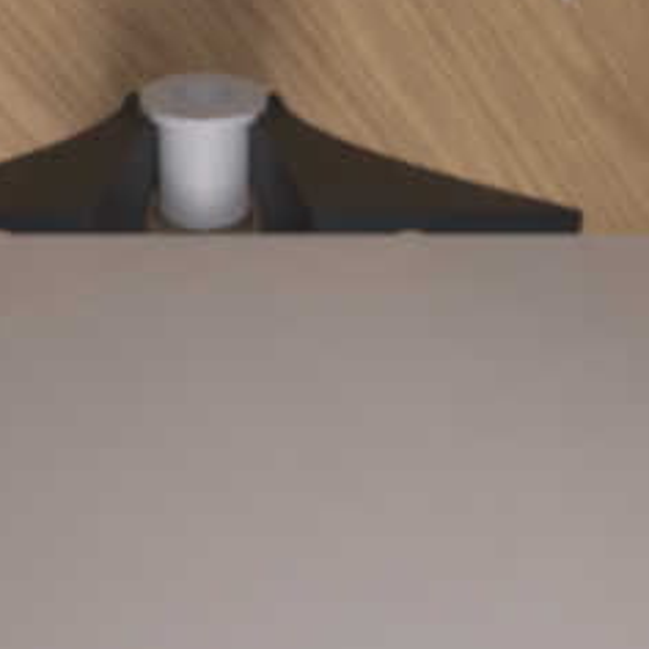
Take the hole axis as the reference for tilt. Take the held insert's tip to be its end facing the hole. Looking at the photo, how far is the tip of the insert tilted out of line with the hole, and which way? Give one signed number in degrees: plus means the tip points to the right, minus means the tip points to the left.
3°
